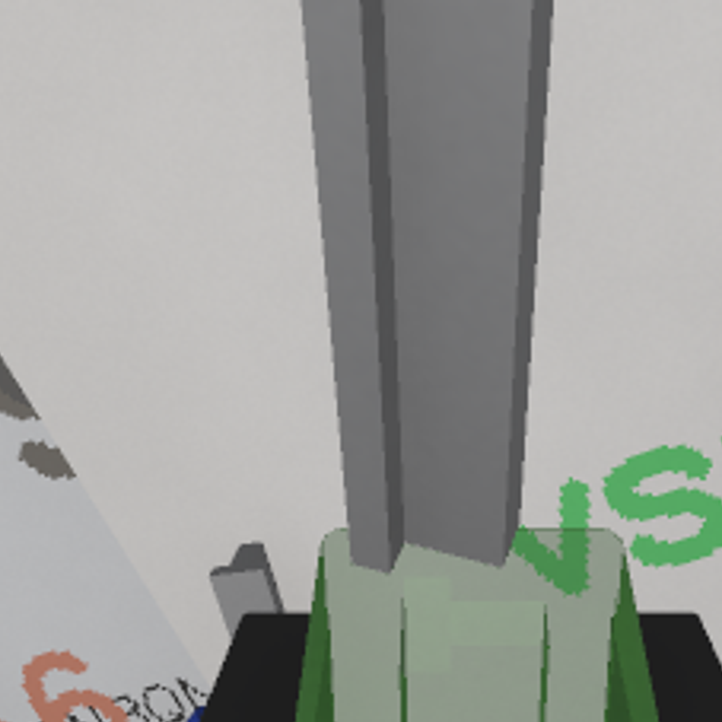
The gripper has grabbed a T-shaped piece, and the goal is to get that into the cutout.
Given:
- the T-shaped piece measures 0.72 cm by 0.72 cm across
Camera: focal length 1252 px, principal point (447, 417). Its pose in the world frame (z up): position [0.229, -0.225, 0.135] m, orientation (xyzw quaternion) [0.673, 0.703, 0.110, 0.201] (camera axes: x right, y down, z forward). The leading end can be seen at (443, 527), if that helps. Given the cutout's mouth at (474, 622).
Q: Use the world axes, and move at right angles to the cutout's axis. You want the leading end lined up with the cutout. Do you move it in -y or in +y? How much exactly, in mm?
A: 1.6 mm +y
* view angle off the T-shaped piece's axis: 39°
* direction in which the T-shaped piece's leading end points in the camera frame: [0.00, 0.70, 0.71]
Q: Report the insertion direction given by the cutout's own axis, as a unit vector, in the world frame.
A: [0.99, 0.00, -0.10]
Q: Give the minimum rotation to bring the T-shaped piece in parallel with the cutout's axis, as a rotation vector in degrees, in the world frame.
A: [0, -14, 2]
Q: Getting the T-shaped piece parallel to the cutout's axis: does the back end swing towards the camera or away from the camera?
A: away
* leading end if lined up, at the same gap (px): (475, 528)
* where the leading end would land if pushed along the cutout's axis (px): (443, 621)
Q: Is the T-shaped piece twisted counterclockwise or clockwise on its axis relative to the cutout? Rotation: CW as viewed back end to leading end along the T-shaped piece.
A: clockwise
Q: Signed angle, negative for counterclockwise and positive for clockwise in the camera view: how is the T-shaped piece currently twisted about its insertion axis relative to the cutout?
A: 18°
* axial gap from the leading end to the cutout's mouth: 6.2 mm
